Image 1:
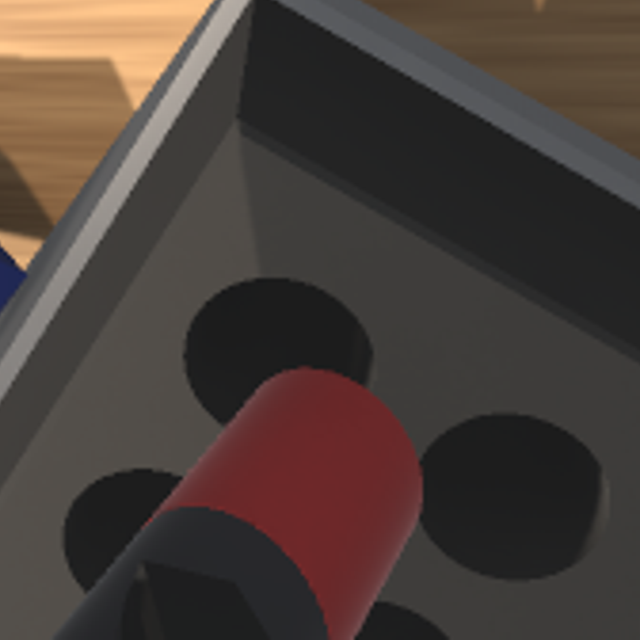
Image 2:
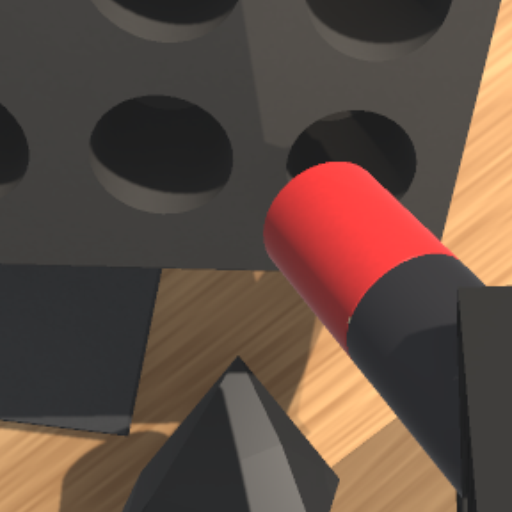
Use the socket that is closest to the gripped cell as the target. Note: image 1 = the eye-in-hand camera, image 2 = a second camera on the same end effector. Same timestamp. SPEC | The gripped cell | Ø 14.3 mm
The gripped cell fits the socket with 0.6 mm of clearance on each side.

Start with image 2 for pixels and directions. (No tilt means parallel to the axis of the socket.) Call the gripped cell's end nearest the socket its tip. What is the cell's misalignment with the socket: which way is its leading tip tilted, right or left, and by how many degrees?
Left, 21 degrees
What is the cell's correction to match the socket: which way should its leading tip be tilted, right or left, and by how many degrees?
Right, 21 degrees
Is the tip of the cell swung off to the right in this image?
No.
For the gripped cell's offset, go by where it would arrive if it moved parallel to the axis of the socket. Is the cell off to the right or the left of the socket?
It's off to the left.
